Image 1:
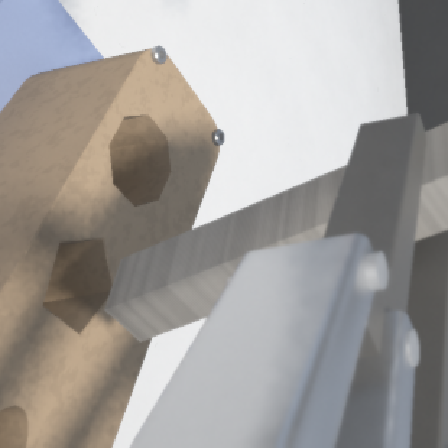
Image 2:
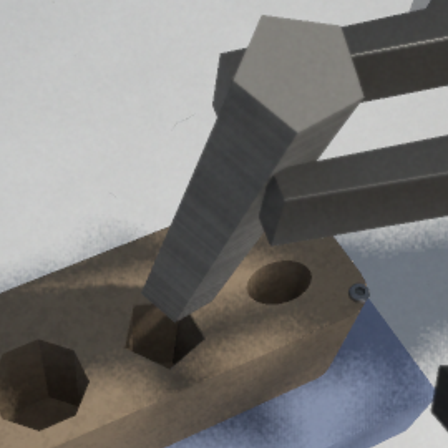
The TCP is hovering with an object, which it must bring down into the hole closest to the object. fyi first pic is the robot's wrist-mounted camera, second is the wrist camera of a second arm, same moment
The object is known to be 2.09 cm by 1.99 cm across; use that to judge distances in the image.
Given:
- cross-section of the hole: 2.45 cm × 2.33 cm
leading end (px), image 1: (141, 295)
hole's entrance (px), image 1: (82, 281)
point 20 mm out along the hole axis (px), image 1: (150, 269)
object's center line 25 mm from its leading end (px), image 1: (215, 266)
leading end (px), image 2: (177, 286)
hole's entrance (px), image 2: (162, 331)
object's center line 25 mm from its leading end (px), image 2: (194, 255)
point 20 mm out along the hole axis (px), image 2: (166, 297)
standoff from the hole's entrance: 17.8 mm
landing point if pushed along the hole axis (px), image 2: (173, 317)
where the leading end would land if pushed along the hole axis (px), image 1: (80, 305)

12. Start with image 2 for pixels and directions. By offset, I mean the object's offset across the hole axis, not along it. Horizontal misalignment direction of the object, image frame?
right

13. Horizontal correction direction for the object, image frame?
left

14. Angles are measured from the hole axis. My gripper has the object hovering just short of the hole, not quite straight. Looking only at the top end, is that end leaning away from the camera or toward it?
Toward the camera.

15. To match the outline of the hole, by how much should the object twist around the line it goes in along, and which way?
Anticlockwise, 11°.

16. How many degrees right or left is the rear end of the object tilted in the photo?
8° right.

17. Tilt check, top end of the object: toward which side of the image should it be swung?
Left

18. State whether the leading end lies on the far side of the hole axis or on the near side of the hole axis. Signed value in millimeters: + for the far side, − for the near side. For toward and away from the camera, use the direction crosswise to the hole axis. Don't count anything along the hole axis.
5.4

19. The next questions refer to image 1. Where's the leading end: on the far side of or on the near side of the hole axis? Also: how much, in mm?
near side, 0.4 mm

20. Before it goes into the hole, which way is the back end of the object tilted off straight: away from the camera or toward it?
The back end is tilted 12° toward the camera.
